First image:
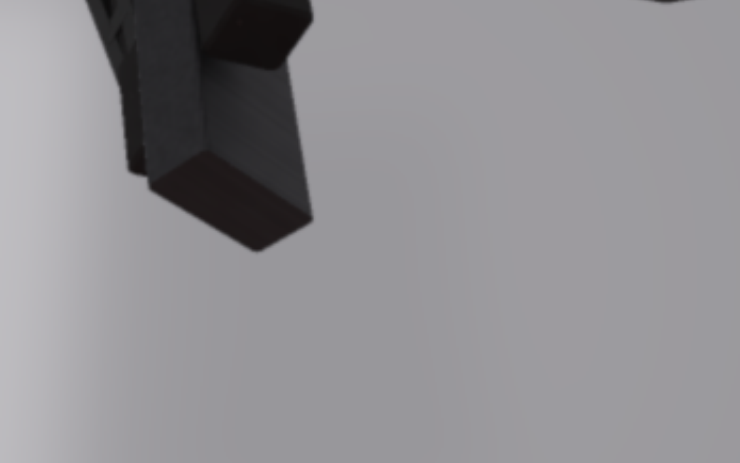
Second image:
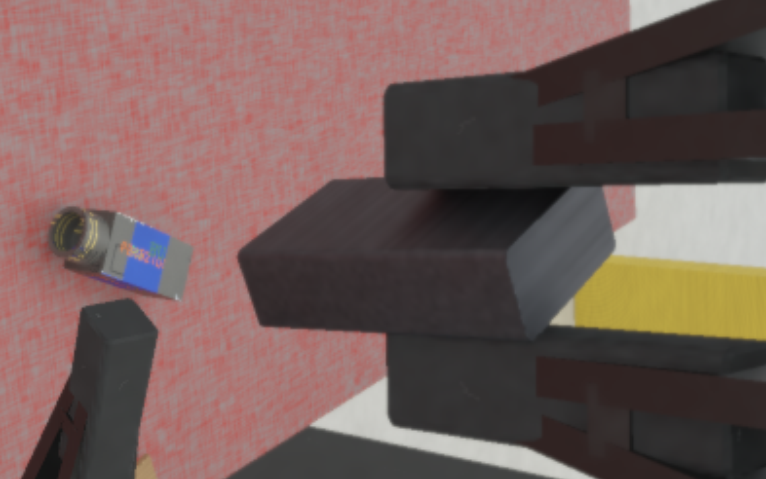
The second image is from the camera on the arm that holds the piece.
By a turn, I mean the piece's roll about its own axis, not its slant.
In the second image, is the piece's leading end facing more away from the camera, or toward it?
away

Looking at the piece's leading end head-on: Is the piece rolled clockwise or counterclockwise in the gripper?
clockwise

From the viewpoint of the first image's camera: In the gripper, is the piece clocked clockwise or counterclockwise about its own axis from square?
clockwise
